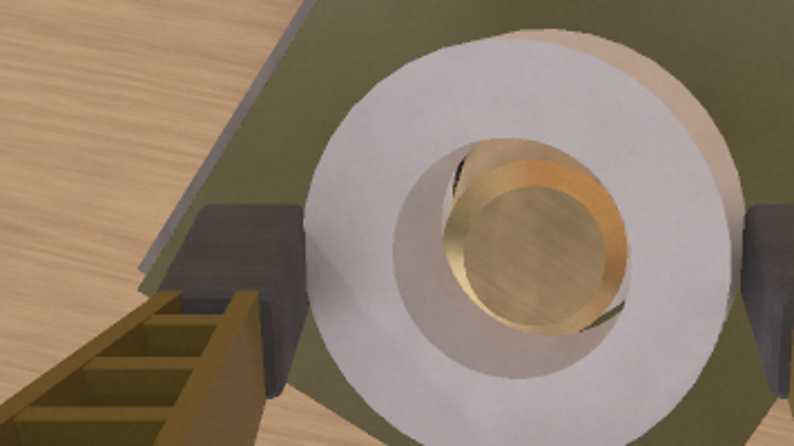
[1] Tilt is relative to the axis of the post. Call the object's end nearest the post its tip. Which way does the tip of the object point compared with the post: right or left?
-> Right
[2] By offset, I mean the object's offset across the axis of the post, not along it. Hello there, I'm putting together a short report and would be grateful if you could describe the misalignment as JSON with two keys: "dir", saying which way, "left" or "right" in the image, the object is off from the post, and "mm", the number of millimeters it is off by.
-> {"dir": "right", "mm": 1.0}
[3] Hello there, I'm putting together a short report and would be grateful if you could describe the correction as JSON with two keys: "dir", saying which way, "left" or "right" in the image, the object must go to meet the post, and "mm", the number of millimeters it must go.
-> {"dir": "left", "mm": 1.0}
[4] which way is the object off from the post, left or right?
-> right
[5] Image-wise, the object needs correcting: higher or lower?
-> Lower
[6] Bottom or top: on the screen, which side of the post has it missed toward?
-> top
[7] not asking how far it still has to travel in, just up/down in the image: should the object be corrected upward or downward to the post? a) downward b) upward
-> a
